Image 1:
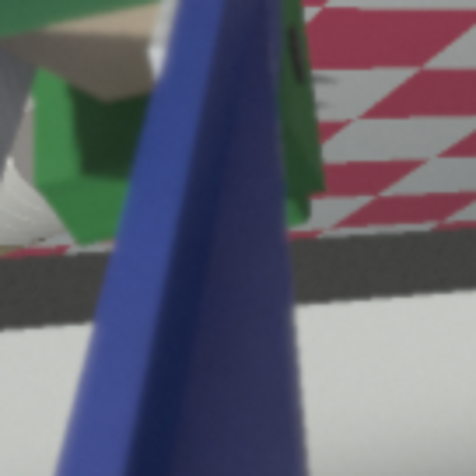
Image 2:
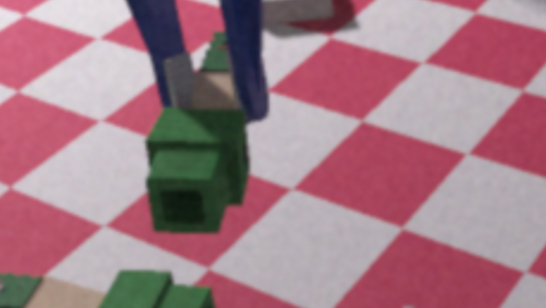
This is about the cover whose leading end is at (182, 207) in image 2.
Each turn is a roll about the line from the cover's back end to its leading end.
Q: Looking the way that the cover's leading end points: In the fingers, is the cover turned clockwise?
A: no
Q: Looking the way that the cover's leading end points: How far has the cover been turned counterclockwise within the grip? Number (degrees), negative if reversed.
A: 11
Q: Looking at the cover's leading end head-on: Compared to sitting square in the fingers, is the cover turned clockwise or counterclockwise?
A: clockwise
